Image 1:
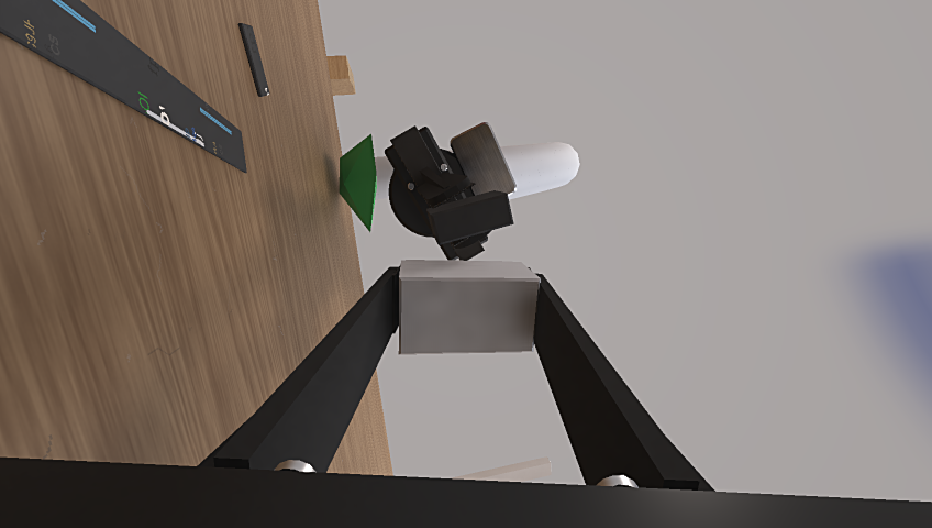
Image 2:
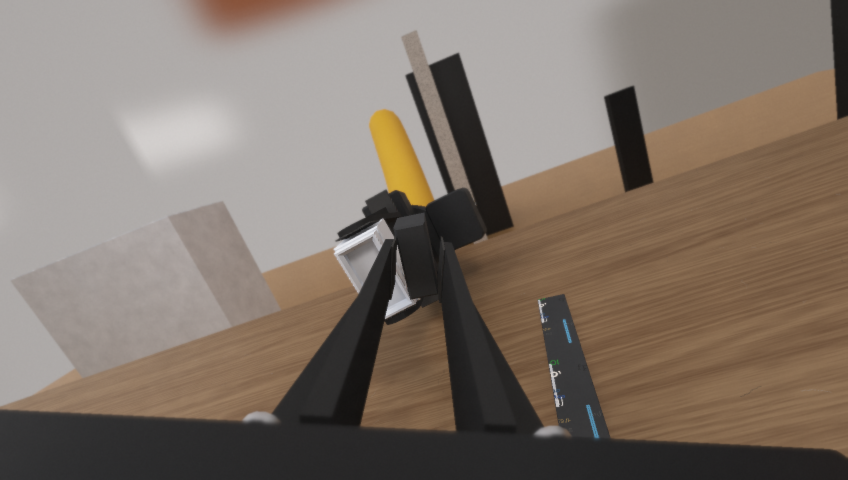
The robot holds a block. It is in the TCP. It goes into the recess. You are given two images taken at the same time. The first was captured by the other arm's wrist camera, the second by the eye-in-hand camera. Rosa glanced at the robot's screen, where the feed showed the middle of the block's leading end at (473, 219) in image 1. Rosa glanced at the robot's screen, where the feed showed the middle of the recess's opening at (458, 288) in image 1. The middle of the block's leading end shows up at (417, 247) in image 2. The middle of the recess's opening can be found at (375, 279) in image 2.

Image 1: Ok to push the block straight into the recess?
No. Twist the block 17° counterclockwise, as seen from its rear end. Shift the block 7 mm left and 27 mm down in the image. Then slide it straight in.

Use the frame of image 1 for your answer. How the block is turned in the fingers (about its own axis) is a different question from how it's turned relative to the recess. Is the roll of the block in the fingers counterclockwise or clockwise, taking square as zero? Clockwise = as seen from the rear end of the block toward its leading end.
Counterclockwise

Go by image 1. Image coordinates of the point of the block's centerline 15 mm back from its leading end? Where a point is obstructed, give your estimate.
(466, 215)

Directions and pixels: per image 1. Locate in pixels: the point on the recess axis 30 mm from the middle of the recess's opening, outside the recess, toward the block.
(451, 269)

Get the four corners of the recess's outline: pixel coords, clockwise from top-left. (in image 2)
(342, 256), (371, 241), (407, 301), (379, 315)

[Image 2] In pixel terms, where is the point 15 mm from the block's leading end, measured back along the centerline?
(417, 256)

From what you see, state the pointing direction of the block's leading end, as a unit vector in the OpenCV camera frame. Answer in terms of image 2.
[0.00, -0.25, 0.97]

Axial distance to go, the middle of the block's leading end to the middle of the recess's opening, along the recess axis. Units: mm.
4 mm

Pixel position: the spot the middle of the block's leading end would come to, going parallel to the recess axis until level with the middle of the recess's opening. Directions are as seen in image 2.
(418, 245)

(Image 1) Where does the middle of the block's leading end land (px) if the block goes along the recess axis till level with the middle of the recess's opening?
(474, 220)
